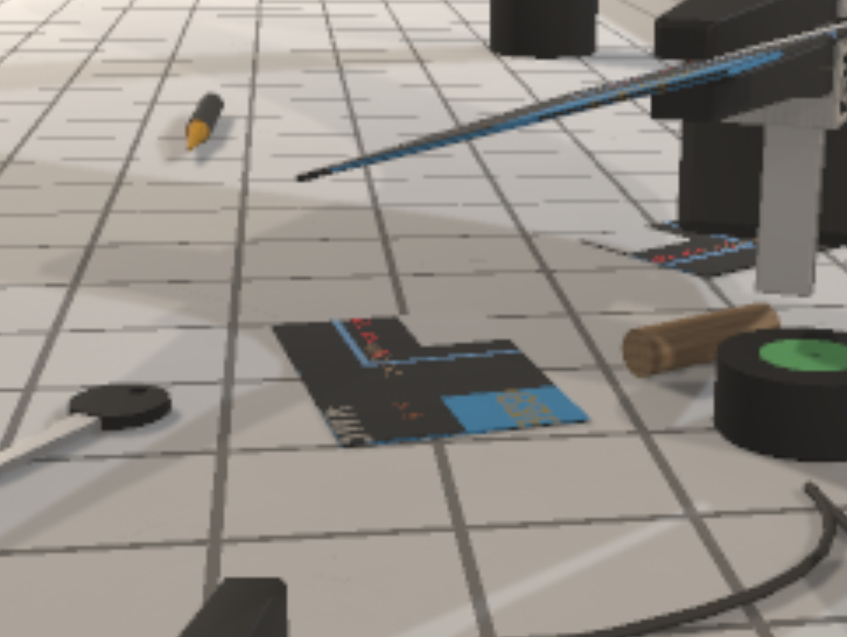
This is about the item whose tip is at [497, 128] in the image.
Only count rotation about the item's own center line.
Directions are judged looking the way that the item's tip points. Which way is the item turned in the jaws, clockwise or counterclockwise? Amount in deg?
clockwise, 17°
